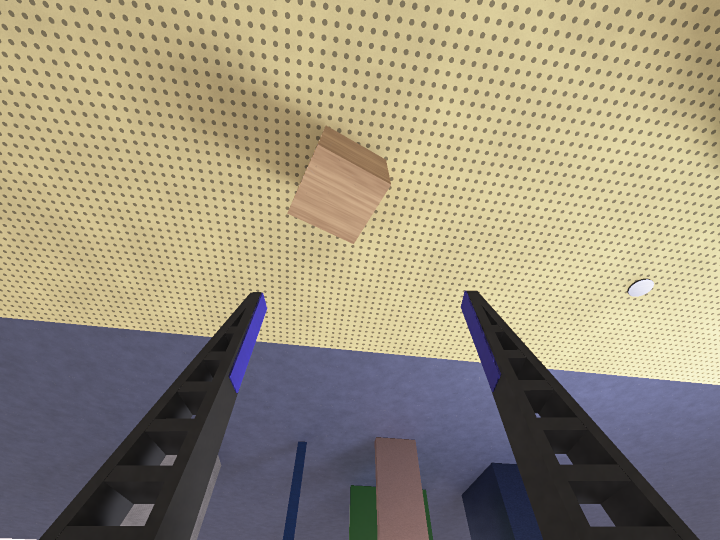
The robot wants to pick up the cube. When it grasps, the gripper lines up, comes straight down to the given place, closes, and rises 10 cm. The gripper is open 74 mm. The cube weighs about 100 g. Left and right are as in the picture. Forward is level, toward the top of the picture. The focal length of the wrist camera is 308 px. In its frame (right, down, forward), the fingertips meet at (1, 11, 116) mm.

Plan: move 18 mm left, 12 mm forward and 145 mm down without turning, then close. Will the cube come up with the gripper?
No

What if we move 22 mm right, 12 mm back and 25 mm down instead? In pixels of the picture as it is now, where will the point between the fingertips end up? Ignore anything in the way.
(411, 283)

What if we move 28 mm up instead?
(364, 362)
